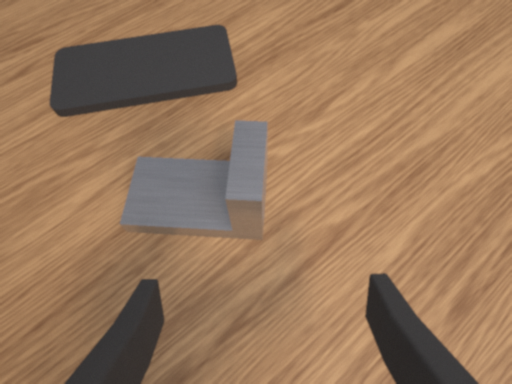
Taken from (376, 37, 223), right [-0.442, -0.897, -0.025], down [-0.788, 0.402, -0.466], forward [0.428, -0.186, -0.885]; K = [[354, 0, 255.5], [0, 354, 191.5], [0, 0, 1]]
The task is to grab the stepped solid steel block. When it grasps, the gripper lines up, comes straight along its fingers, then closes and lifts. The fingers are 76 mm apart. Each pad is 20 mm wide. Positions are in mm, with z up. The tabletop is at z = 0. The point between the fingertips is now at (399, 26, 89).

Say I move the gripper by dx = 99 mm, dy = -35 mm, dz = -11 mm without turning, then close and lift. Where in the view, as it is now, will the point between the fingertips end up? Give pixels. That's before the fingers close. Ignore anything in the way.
(239, 102)

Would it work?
No.

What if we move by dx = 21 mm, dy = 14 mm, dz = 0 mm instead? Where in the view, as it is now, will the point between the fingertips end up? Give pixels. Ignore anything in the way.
(207, 266)

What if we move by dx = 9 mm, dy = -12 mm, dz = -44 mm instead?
(276, 289)

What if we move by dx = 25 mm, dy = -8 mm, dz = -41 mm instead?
(255, 262)

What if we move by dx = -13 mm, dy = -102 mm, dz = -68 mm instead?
(433, 262)

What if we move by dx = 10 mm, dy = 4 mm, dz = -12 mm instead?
(244, 287)

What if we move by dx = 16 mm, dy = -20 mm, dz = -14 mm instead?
(287, 250)

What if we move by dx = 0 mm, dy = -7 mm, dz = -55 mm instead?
(276, 314)
